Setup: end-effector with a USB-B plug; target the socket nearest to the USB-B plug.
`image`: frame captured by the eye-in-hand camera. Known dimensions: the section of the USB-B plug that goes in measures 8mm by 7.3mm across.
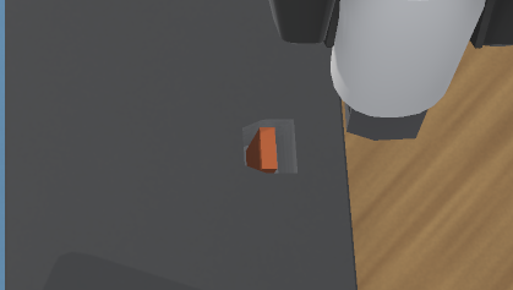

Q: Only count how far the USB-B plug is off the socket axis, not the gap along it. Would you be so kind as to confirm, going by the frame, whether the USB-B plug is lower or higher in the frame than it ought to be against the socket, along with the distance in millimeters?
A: Lower, 7.2 mm

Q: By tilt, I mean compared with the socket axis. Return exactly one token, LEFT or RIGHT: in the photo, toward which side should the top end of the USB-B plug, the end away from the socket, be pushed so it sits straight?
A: RIGHT

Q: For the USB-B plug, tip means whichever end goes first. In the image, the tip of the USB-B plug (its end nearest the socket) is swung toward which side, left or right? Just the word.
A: right

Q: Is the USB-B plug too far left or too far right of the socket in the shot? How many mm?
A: Right, 4.5 mm
